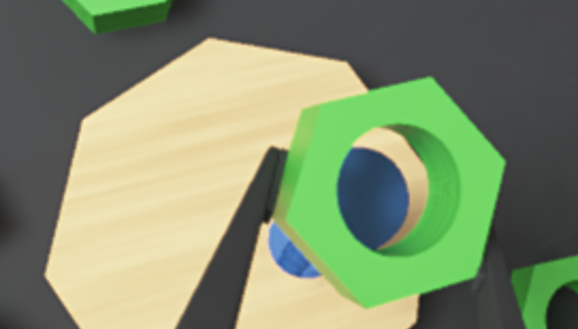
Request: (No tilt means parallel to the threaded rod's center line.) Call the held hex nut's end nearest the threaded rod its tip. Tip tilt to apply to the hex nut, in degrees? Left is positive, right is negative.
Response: -4°
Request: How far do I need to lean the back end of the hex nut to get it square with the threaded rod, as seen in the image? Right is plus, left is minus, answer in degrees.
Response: -4°
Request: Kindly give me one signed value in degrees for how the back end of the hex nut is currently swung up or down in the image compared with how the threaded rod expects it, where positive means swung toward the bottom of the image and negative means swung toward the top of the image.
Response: +10°
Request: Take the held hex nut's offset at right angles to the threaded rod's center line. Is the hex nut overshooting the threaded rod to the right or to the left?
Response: left
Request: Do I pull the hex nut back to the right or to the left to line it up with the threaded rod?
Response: right
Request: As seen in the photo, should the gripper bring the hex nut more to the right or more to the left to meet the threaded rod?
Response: It should bring it more to the right.
